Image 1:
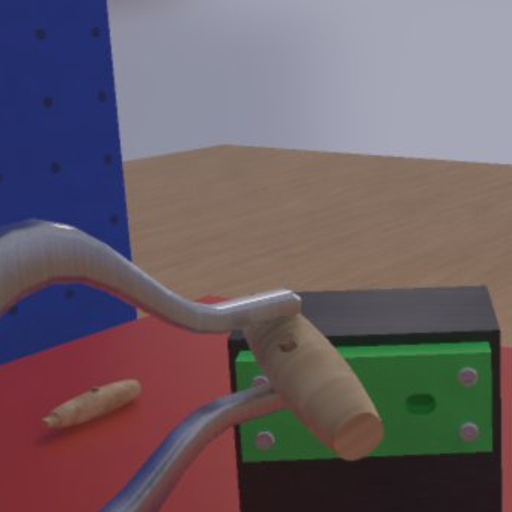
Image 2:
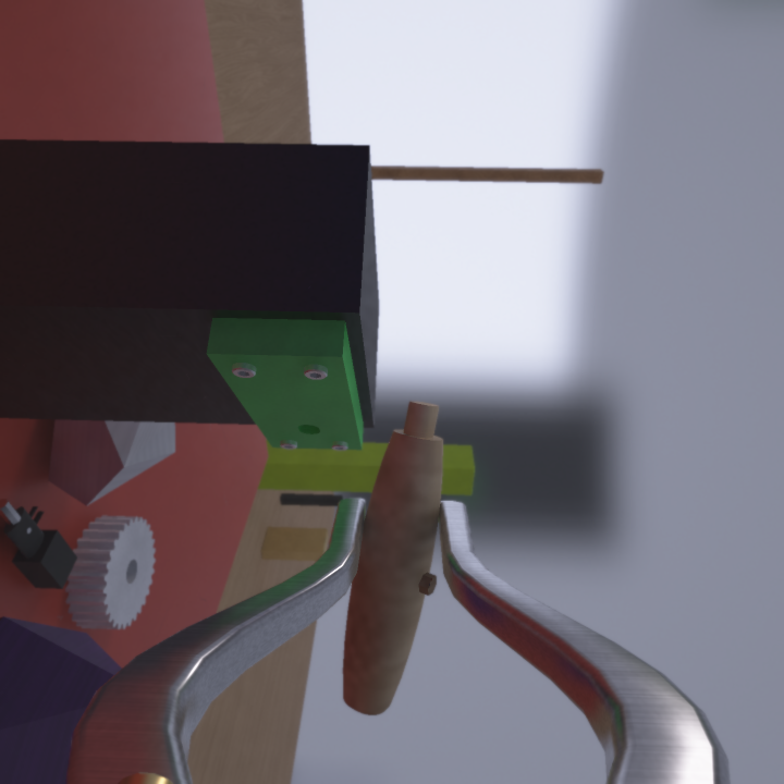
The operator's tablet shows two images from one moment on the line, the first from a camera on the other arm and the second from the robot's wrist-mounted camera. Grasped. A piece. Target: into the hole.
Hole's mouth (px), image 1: [420, 404]
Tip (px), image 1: [253, 305]
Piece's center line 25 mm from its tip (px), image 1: [293, 355]
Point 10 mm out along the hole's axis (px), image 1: [421, 421]
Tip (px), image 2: [424, 403]
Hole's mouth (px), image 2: [309, 429]
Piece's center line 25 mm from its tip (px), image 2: [398, 535]
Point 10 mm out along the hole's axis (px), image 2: [305, 469]
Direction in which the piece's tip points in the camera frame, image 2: [0.19, -0.98, -0.06]
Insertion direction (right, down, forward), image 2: [0.03, -0.92, 0.38]
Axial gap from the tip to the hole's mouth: 6.3 mm
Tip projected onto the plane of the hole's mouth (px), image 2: [424, 372]
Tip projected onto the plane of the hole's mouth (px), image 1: [257, 297]
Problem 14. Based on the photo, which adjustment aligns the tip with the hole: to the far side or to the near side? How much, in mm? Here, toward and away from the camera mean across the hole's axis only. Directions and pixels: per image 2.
37.9 mm to the far side
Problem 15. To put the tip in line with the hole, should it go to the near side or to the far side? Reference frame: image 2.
Far side
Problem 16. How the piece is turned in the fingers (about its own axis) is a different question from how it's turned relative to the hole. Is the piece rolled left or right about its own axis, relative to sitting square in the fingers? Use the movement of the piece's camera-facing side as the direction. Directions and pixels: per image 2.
Left
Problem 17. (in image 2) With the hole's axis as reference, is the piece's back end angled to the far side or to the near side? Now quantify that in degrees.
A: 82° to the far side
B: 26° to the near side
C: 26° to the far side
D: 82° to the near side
C
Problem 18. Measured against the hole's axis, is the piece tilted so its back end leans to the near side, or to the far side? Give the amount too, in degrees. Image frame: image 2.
26° to the far side
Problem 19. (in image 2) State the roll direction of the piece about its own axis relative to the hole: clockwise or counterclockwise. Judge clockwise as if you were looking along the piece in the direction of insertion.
Counterclockwise
